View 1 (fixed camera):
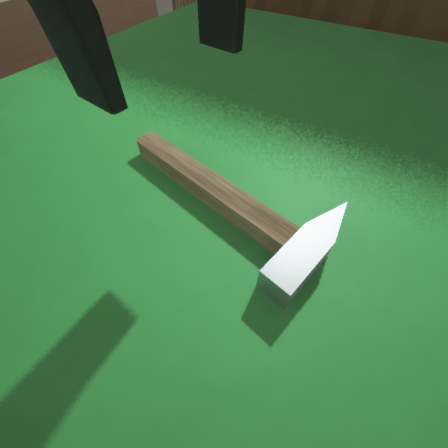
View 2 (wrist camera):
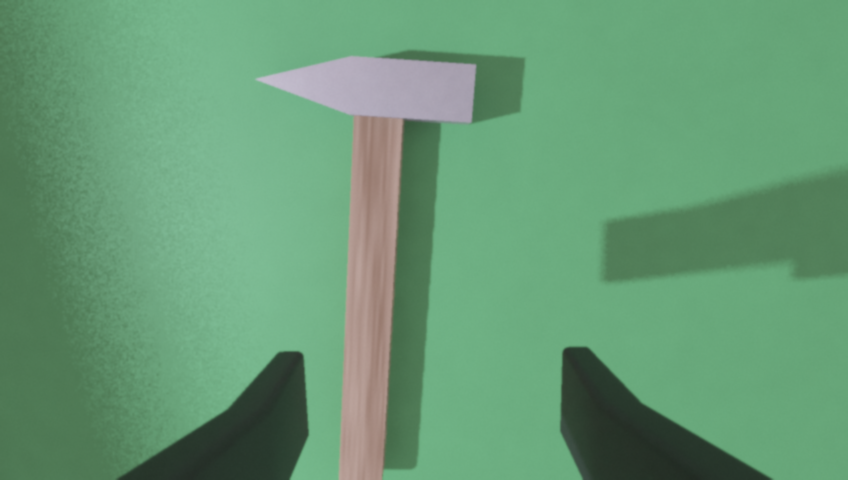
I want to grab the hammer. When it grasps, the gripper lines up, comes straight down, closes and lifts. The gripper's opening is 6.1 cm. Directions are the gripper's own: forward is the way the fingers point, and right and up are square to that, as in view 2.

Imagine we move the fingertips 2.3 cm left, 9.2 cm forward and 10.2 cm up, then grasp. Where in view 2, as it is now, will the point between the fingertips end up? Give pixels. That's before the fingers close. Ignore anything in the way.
(366, 30)

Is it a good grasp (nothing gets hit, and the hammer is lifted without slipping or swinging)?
No.
